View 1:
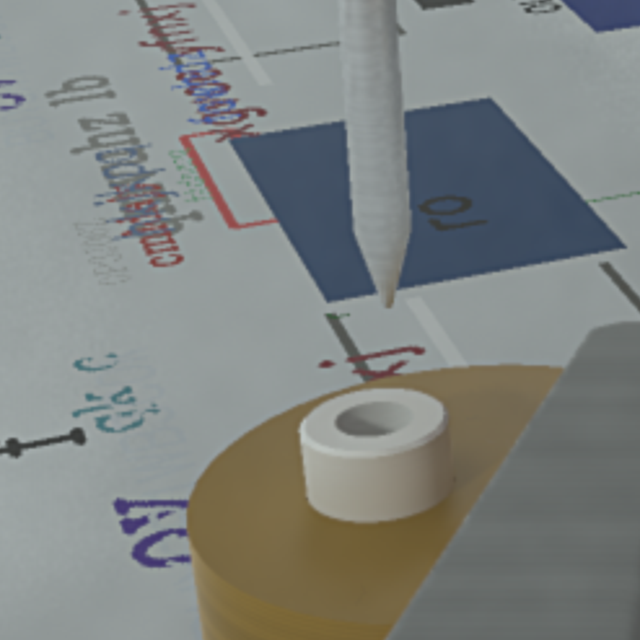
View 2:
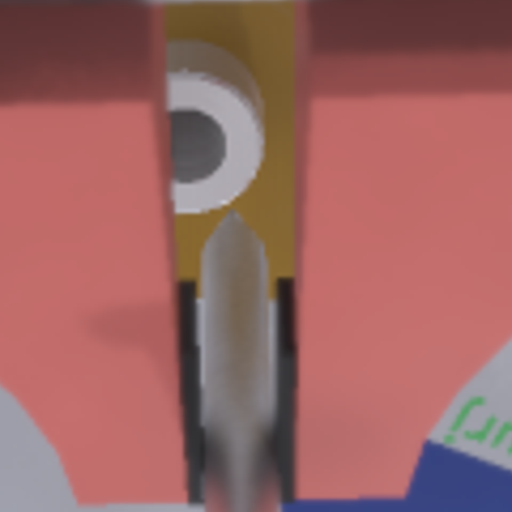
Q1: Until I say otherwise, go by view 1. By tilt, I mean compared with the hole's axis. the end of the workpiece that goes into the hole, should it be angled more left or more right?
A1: right
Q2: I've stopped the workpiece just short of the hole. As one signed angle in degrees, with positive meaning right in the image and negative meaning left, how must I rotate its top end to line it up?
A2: -1.7°
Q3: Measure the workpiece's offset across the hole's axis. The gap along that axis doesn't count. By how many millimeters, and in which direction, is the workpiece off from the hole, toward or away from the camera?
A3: 3.0 mm toward the camera
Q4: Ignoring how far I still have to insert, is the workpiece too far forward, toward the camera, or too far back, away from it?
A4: It's too far forward.
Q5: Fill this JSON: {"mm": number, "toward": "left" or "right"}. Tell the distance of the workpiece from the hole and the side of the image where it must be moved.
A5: {"mm": 2.1, "toward": "left"}
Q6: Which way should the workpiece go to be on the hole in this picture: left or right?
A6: left
